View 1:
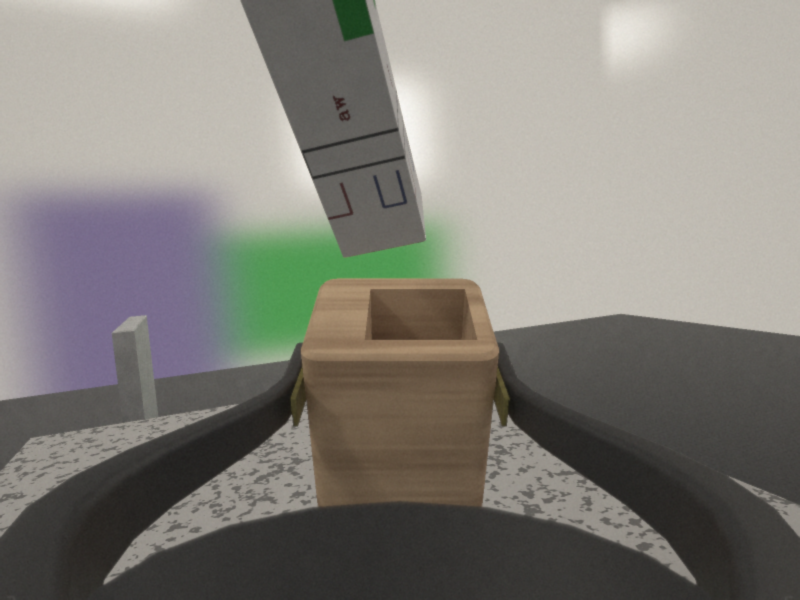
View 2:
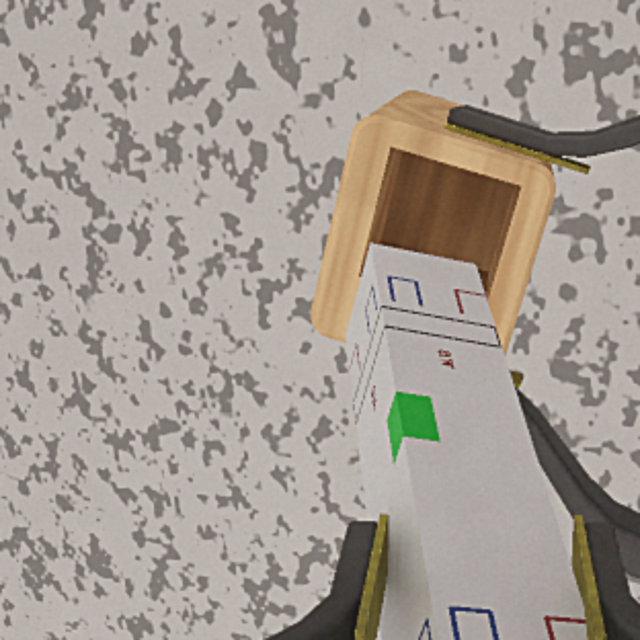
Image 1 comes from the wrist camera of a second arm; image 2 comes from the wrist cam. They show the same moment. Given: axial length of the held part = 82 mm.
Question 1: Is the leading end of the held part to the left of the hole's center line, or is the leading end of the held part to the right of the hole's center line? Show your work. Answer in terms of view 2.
Tip at (409,298), hole at (438,232)
Gap along the axis ≈ 19.4 mm
Pushed straight in, it lands at (419,270)
Its miss has a component of 19.7 px to the left
Scale that way ≈ 5.8 px/mm
Offset = 19.7 / 5.8 = 3.4 mm
Final answer: left

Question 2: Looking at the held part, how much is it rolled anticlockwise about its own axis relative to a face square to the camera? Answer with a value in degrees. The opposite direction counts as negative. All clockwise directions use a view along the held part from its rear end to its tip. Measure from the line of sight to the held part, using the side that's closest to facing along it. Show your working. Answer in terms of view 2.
Across its tip, its midline runs from (362,289) to (455,306)
Square to the camera, that would run from (361,307) to (456,288)
So it's rolled about 25° clockwise
Final answer: -25

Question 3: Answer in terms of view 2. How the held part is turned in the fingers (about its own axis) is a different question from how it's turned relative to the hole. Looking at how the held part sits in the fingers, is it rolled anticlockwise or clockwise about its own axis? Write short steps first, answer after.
Across its tip, its midline runs from (362,289) to (455,306)
Square in the fingers, that would run from (360,301) to (457,294)
So it's rolled about 17° clockwise
Final answer: clockwise

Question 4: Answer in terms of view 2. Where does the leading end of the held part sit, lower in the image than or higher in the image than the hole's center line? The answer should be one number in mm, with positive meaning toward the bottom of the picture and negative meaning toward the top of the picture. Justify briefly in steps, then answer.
Tip at (409,298), hole at (438,232)
Gap along the axis ≈ 19.4 mm
Pushed straight in, it lands at (419,270)
Its miss has a component of 38.7 px toward the bottom of the picture
Scale that way ≈ 5.8 px/mm
Offset = 38.7 / 5.8 = 6.7 mm
Final answer: 6.7

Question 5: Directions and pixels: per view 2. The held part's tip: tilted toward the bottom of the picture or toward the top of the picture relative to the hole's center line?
up

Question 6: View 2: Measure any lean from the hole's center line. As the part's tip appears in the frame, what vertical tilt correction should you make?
Tip tilted down

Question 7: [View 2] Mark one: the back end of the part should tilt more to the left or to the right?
left
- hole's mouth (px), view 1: (419,312)
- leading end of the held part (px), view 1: (385,227)
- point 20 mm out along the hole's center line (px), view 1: (420,226)
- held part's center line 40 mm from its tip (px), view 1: (320,20)
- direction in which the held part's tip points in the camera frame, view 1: [0.23, 0.70, 0.67]
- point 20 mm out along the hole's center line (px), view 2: (429,256)
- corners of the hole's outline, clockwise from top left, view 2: (390,146), (521,186), (484,313), (358,276)
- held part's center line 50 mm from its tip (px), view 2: (454,511)
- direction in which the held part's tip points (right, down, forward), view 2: [-0.17, -0.63, 0.76]
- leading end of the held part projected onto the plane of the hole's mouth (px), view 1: (386,309)

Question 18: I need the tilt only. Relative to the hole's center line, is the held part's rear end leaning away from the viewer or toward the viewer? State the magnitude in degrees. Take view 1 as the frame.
toward, 16°

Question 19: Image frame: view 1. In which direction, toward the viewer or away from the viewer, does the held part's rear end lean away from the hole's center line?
toward

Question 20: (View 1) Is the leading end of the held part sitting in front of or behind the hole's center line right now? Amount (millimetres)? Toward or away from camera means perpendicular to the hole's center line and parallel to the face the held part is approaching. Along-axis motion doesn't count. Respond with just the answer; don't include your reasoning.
behind, 1.4 mm

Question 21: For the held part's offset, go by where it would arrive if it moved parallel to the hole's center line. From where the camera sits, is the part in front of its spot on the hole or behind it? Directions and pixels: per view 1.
behind
